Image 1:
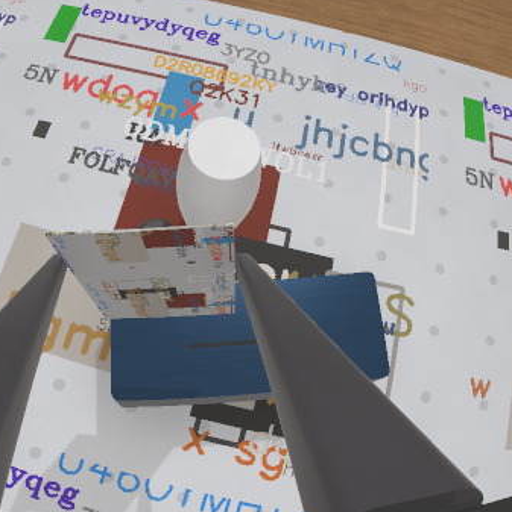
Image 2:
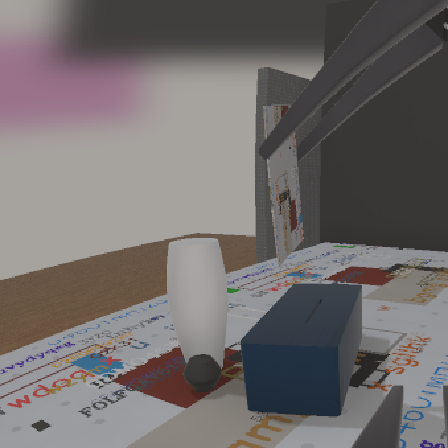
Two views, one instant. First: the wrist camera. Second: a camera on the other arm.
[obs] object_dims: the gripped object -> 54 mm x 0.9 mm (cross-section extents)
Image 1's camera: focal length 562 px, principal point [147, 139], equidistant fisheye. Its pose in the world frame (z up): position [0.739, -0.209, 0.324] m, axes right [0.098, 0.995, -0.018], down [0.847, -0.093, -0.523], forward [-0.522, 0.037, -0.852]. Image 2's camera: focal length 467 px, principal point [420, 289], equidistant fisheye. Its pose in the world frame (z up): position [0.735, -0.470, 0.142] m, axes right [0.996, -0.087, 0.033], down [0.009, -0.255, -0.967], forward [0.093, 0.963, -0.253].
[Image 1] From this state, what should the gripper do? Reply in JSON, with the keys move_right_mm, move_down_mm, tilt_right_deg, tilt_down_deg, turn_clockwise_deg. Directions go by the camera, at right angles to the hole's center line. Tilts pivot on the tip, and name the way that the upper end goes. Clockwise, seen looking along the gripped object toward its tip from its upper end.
{"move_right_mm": 38.1, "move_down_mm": 3.5, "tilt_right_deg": 7, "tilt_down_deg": 3, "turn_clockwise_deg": -2}
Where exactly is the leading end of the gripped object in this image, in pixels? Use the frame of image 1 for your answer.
[170, 315]
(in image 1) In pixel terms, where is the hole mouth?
[244, 342]
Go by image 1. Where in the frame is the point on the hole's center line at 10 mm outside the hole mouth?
[247, 338]
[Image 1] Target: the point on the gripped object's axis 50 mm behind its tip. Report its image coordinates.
[154, 274]
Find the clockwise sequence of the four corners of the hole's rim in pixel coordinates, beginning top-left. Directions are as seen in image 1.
[189, 343], [298, 335], [298, 340], [189, 348]
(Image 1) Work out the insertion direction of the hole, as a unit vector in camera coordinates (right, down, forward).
[0.02, 0.52, 0.85]
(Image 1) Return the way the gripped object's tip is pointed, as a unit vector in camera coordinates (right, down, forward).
[0.14, 0.56, 0.81]
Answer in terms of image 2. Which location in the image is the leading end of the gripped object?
[292, 251]
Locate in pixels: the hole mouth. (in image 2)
[314, 310]
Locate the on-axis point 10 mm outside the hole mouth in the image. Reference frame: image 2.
[313, 296]
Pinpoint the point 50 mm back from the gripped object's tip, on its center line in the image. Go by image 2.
[284, 168]
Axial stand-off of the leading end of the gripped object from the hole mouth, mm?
47.8 mm
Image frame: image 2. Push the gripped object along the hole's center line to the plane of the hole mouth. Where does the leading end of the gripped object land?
[294, 328]
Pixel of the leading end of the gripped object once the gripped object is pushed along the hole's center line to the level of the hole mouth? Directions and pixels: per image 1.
[168, 337]
